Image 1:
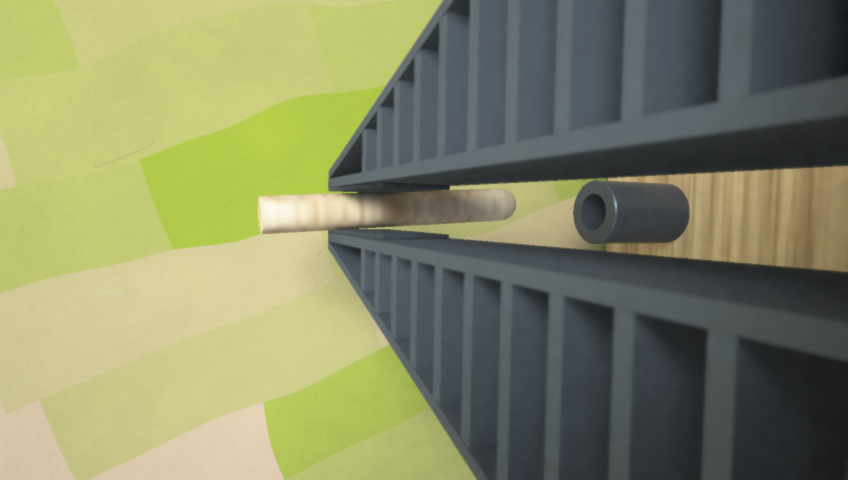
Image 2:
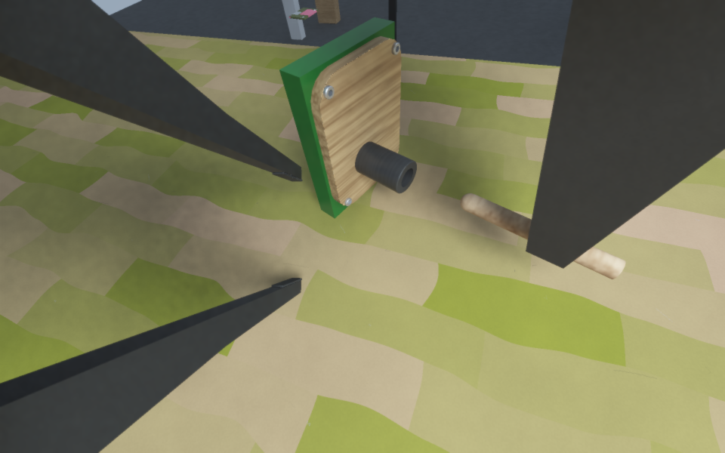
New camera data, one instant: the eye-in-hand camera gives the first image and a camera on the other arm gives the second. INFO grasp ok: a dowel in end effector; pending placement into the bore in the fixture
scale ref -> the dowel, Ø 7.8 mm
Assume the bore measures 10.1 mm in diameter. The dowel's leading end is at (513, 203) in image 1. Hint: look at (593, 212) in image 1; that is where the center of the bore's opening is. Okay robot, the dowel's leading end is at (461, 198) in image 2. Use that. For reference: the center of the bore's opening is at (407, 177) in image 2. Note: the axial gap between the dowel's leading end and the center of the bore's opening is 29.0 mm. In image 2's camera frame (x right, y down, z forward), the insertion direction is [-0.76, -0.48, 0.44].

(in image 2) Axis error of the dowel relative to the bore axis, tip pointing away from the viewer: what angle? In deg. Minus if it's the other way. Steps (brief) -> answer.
Tip at (461, 198)
50 mm back along its center line: (588, 256)
If it were straight, that would be at (588, 259)
The difference has a component of 1.8 px away from the viewer
At about 0.55 px/mm, that's 1.8 / 0.55 = 3.3 mm
Its rear end leans asin(3.3 / 50) = 4° that way, so its tip points toward the viewer
So: -4

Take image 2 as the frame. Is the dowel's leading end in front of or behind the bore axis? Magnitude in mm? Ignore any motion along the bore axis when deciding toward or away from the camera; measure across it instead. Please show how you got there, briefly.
Image 2: tip at (461, 198), bore at (407, 177)
Image 1: tip at (513, 203), bore at (593, 212)
Let g be the gap along the axis, d the offset away from image 2's camera, and s the offset downward in image 2
s ≈ -2.2 mm
In image 2 it looks 24.8 mm out along the axis: 0.92 g + 0.39 d = 24.8
In image 1 it looks -1.6 mm across the axis (down is positive): 0.67 d - 0.74 s = -1.6
Solving: g = 29.0 mm, d = -4.8 mm
So: in front, 4.8 mm

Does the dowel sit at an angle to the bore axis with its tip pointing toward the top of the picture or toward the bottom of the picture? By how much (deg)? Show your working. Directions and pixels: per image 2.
Tip at (461, 198)
50 mm back along its center line: (588, 256)
If it were straight, that would be at (588, 259)
The difference has a component of 3.0 px toward the top of the picture
At about 2.87 px/mm, that's 3.0 / 2.87 = 1.0 mm
Its rear end leans asin(1.0 / 50) = 1° that way, so its tip points toward the bottom of the picture
So: down, 1 deg

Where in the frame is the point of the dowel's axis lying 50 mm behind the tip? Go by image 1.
(307, 213)

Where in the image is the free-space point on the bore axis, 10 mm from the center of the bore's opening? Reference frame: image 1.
(563, 211)

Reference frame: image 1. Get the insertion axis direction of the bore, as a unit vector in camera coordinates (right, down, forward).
[0.91, -0.01, 0.40]

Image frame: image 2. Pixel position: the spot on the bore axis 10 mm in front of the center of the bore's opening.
(424, 186)

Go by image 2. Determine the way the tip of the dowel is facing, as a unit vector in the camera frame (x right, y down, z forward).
[-0.80, -0.46, 0.38]

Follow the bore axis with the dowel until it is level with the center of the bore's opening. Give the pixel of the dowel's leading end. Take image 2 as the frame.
(405, 172)

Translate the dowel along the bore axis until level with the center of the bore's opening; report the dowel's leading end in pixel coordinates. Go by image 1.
(606, 206)
